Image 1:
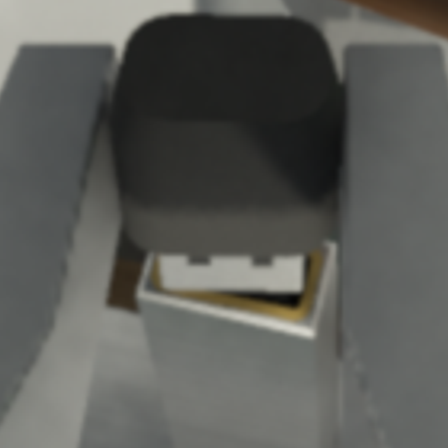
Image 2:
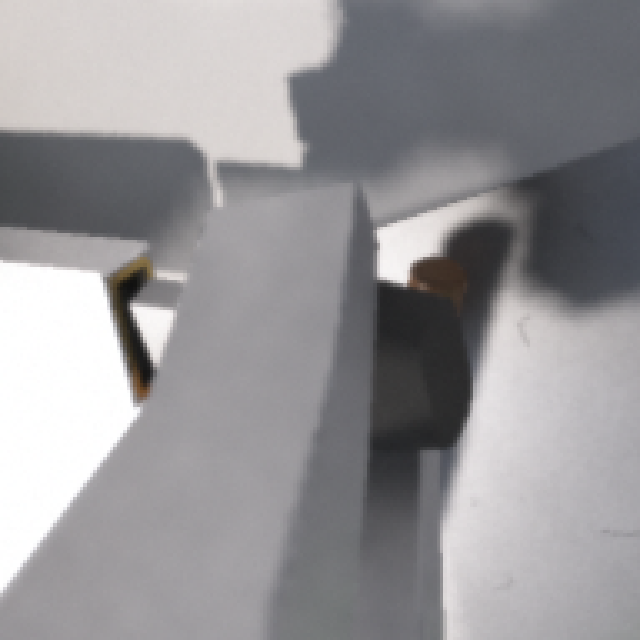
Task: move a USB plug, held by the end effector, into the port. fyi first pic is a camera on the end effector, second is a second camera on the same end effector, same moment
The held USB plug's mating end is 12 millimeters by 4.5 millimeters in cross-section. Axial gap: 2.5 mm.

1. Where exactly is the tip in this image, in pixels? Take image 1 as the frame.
[233, 265]
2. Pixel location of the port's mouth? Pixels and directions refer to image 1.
[237, 268]
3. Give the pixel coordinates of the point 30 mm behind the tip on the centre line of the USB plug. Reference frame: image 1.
[226, 83]
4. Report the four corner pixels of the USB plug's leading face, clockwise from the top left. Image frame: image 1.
[165, 239], [303, 242], [301, 292], [161, 289]
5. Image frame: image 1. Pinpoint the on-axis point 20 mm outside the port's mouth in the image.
[223, 162]
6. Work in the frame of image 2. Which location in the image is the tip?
[157, 334]
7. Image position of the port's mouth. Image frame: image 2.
[143, 327]
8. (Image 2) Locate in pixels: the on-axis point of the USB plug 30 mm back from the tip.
[424, 371]
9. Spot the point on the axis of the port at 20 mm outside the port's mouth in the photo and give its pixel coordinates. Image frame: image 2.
[306, 349]
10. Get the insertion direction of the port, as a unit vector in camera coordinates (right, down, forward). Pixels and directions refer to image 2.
[-0.90, 0.03, 0.44]
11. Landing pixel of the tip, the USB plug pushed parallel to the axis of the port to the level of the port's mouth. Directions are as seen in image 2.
[138, 331]
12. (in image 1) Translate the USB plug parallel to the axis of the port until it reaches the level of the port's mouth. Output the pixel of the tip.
[234, 277]
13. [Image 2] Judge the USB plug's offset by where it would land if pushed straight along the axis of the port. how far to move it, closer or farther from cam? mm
farther, 0.7 mm
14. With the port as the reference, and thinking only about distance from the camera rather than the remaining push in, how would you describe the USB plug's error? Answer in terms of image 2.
Closer to the camera than the target
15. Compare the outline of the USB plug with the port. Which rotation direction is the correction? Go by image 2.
Clockwise
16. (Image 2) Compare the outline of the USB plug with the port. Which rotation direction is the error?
Counterclockwise
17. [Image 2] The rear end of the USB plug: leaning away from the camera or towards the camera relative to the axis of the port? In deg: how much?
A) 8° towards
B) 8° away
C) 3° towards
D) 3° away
D
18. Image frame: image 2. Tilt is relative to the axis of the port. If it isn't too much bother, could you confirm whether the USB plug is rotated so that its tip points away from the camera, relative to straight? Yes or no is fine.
No
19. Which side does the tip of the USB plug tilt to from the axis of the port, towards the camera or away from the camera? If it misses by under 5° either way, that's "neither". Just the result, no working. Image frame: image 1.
neither
